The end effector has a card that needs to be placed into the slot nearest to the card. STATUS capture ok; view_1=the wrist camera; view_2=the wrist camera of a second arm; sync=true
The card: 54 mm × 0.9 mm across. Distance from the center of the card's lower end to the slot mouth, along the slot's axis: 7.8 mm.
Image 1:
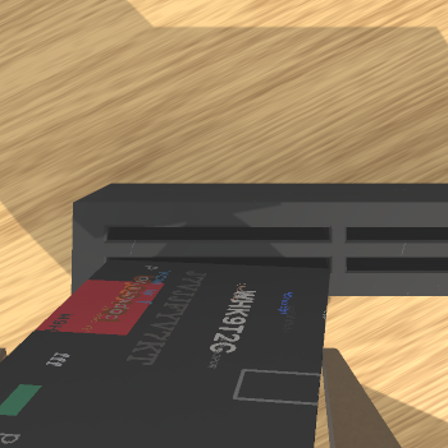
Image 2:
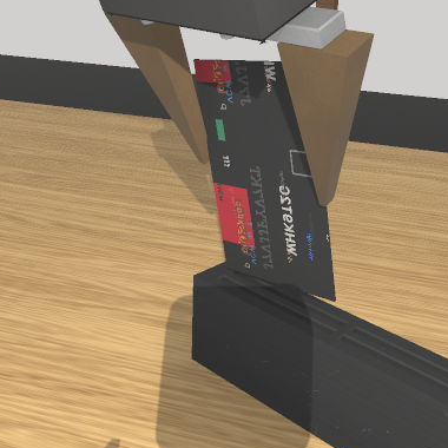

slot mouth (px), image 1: (217, 264)
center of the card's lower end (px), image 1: (217, 265)
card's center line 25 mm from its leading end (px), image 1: (191, 310)
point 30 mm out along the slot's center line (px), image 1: (207, 299)
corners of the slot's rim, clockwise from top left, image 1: (105, 258), (329, 258), (329, 270), (105, 270)
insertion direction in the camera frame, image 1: [0.00, 0.06, 1.00]
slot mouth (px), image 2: (273, 302)
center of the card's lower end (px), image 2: (277, 283)
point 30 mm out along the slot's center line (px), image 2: (278, 231)
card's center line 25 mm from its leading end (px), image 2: (270, 224)
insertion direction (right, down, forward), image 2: [-0.04, 0.92, 0.38]
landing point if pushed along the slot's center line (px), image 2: (276, 301)
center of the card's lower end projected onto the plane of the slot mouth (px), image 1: (219, 258)

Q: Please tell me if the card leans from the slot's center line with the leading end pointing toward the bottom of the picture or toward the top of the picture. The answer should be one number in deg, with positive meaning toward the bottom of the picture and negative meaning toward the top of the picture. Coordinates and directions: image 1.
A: -7

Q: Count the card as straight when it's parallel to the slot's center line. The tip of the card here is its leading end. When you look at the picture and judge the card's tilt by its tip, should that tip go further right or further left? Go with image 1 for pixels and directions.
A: The tip should go further left.

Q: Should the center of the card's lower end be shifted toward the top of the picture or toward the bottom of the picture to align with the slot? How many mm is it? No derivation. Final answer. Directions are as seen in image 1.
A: 1.6 mm down

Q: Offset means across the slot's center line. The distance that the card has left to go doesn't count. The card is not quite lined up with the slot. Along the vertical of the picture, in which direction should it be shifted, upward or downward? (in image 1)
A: Downward
